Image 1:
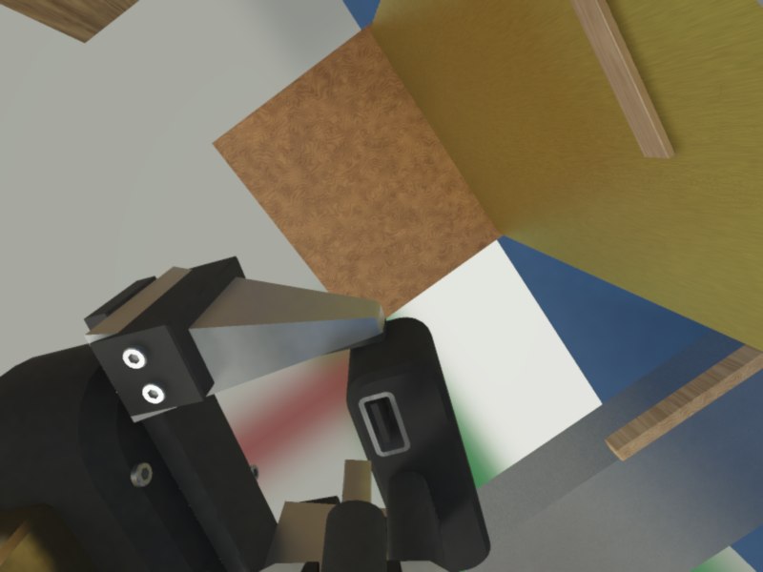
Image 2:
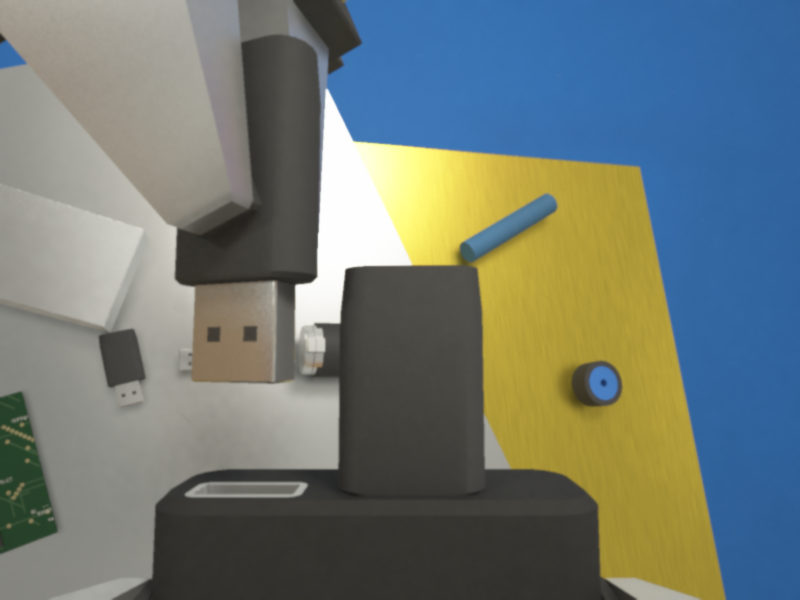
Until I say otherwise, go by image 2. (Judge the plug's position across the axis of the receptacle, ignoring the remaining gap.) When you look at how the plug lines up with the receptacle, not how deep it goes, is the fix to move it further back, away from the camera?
Yes

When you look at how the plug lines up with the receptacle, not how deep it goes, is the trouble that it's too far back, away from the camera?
No

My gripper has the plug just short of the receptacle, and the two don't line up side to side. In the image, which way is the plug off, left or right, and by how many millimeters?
Left, 1 mm

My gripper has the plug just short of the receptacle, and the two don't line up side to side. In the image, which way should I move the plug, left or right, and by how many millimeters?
Right, 1 mm

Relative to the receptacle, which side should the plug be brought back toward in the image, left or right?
Right
